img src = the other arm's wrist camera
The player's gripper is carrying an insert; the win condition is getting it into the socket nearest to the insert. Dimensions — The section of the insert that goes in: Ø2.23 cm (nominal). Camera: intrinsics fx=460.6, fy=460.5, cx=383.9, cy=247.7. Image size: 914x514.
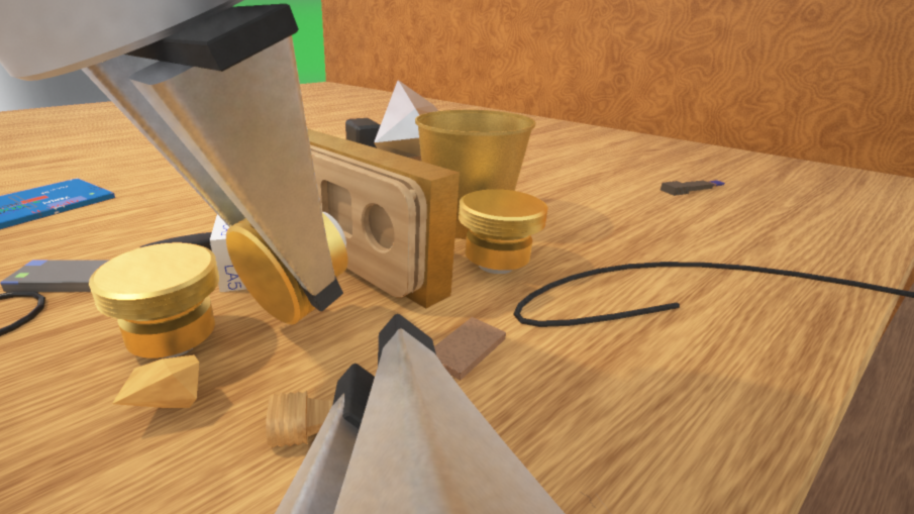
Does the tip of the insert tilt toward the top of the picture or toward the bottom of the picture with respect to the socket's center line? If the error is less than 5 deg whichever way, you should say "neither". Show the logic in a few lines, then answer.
Tip at (330, 232)
30 mm back along its center line: (278, 265)
If it were straight, that would be at (272, 251)
The difference has a component of 16.0 px toward the bottom of the picture
At about 2.34 px/mm, that's 16.0 / 2.34 = 6.8 mm
Its back end leans asin(6.8 / 30) = 13° that way, so its tip points toward the top of the picture
=> up
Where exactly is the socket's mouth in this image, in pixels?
(377, 228)
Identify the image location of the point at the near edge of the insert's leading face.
(341, 228)
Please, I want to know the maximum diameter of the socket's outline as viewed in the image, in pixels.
48 px
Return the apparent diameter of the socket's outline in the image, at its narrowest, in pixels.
28 px
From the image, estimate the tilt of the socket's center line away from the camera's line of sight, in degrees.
54 deg
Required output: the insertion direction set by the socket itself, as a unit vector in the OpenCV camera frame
[0.76, -0.29, 0.58]
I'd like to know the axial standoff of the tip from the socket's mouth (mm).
25.2 mm
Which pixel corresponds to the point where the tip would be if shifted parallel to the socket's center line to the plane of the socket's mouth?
(372, 218)
